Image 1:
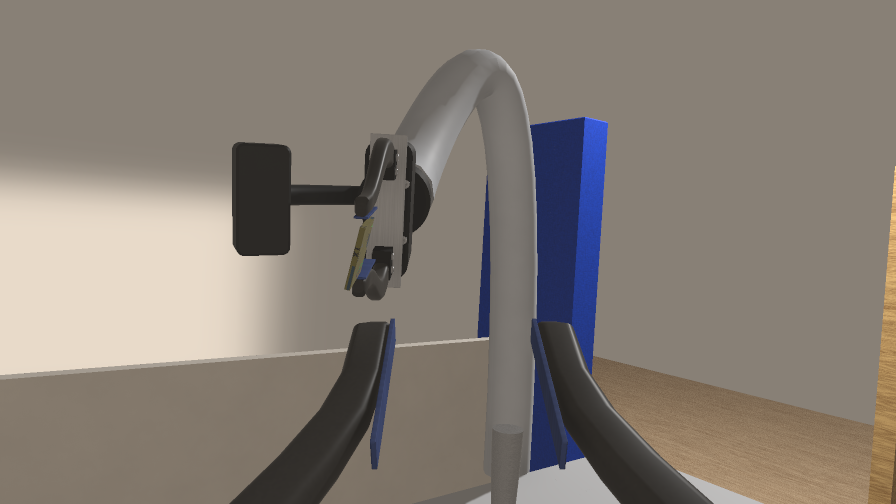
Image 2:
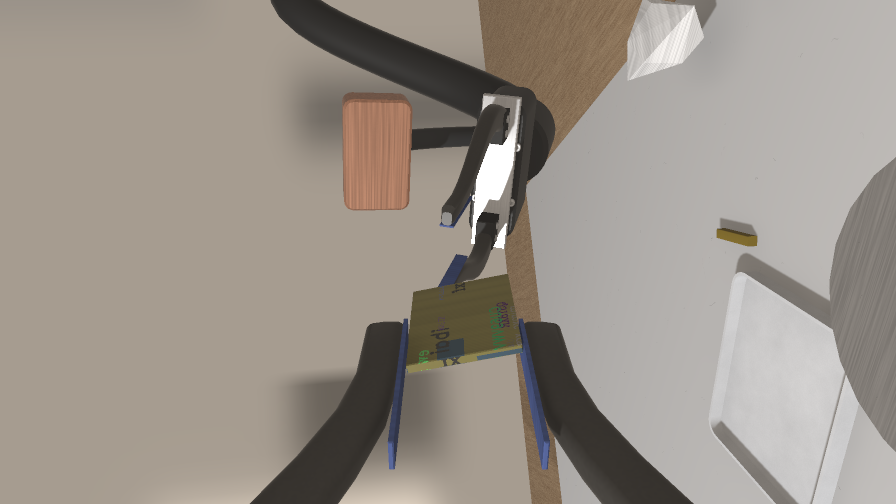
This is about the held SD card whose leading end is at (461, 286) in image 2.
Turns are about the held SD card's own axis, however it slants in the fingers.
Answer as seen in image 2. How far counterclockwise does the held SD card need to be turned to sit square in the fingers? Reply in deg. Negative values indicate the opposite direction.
-12

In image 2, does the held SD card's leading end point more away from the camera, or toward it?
away
